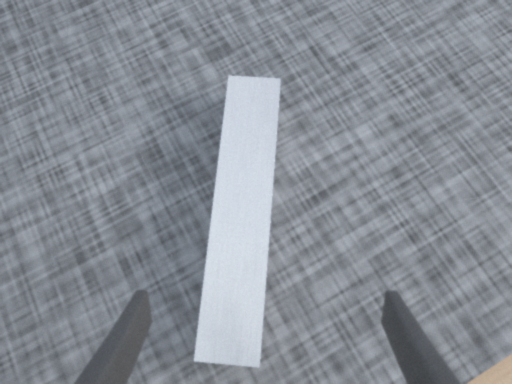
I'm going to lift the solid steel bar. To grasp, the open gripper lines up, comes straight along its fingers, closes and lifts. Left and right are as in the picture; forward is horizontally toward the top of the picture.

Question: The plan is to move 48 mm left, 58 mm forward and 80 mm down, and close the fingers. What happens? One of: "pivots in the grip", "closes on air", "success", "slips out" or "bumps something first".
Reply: bumps something first

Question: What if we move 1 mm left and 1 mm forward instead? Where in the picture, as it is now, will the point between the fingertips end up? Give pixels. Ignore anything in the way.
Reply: (261, 304)
